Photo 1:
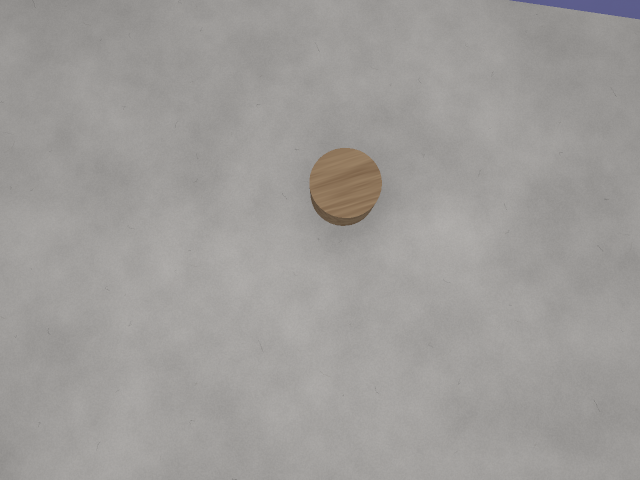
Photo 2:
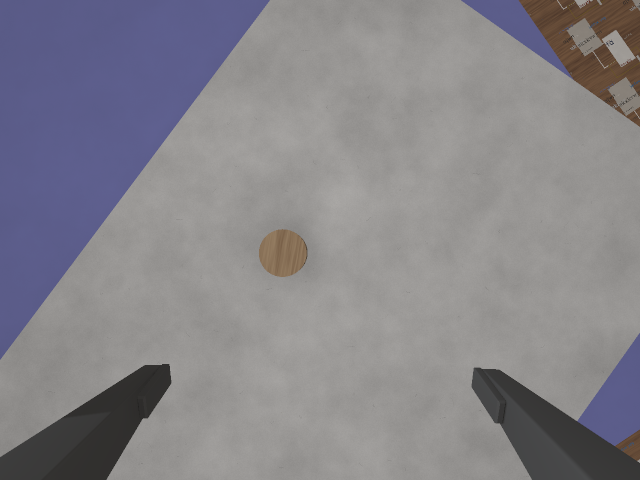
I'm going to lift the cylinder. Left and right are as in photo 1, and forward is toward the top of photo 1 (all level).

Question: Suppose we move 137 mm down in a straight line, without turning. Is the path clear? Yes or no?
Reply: Yes
